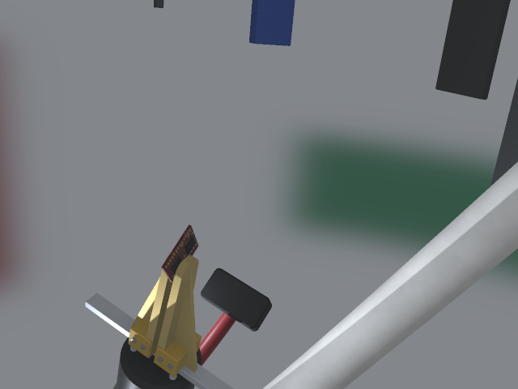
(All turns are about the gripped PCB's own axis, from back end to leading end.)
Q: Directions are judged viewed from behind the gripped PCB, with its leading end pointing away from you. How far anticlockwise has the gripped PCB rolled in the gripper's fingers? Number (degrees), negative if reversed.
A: -4

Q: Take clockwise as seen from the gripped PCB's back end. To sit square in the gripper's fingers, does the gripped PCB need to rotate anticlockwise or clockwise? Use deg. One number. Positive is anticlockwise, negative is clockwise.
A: 4

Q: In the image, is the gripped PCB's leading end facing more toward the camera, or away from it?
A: Toward

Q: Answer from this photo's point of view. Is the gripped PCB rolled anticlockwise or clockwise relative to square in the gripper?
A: Anticlockwise
